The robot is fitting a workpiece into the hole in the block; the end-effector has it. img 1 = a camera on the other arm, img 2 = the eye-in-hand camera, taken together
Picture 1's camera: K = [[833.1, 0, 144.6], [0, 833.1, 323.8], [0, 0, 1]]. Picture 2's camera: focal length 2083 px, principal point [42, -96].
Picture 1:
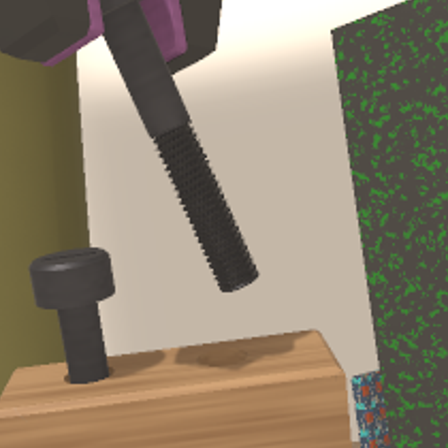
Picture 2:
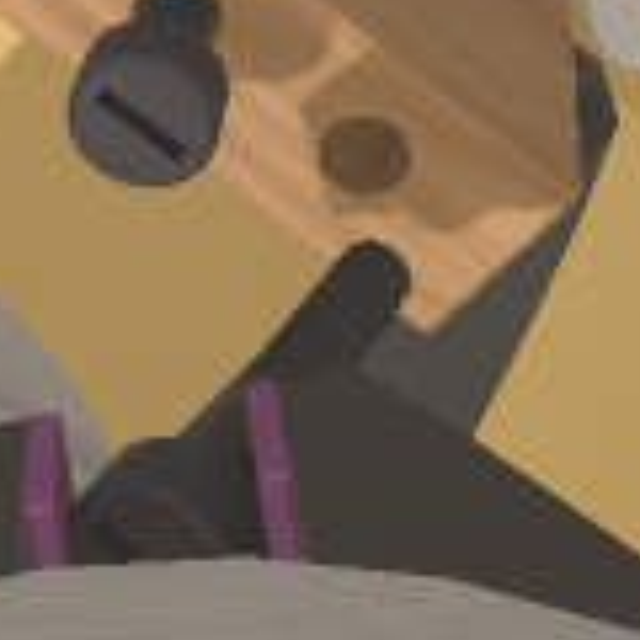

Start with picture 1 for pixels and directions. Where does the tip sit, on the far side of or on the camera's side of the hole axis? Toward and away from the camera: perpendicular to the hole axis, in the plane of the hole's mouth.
camera's side
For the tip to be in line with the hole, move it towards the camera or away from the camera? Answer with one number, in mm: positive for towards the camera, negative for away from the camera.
-1.9
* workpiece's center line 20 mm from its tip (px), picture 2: [286, 388]
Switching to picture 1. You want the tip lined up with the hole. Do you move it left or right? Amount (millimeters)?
3.7 mm left
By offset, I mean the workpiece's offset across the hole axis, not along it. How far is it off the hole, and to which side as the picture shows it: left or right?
3.7 mm to the right
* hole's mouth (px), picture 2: [364, 156]
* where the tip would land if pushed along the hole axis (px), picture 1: [249, 358]
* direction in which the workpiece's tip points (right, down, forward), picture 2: [0.44, -0.24, 0.86]
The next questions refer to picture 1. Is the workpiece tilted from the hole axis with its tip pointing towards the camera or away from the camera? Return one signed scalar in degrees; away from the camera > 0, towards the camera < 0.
2
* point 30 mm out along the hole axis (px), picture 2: [335, 383]
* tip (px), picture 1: [240, 283]
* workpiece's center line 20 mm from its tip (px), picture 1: [179, 148]
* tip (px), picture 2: [375, 274]
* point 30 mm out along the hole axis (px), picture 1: [195, 145]
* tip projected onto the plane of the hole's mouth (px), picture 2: [383, 198]
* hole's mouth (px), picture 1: [222, 357]
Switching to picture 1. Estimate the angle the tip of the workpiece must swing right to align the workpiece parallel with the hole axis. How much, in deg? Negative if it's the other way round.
-17
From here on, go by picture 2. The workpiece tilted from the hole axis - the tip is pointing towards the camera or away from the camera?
away
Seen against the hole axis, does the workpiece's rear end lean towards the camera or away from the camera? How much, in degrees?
8° towards
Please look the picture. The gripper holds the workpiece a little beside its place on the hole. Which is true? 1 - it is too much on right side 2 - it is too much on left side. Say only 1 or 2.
1
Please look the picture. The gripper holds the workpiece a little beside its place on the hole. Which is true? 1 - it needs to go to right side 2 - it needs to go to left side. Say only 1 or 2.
2
